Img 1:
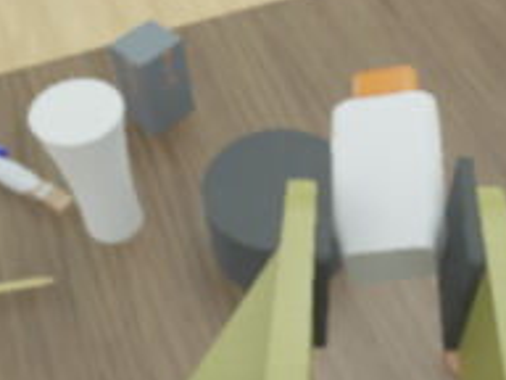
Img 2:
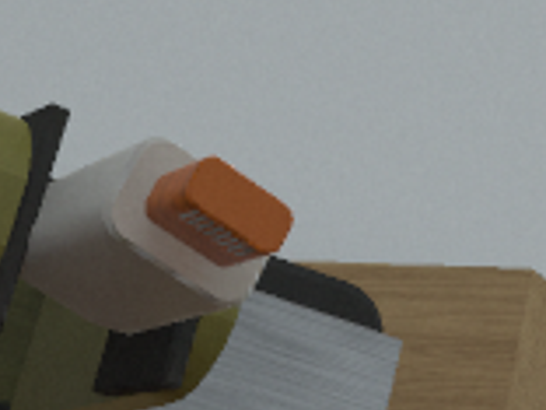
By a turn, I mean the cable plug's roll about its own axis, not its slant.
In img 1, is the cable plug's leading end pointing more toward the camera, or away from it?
away

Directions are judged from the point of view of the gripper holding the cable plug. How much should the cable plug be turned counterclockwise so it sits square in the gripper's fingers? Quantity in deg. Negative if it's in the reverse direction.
-14

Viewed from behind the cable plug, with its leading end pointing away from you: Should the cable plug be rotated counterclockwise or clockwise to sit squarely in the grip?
clockwise

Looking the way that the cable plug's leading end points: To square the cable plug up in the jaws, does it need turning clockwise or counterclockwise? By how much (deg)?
14° clockwise

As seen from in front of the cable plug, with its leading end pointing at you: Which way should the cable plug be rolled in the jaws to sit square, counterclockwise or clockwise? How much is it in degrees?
14° counterclockwise
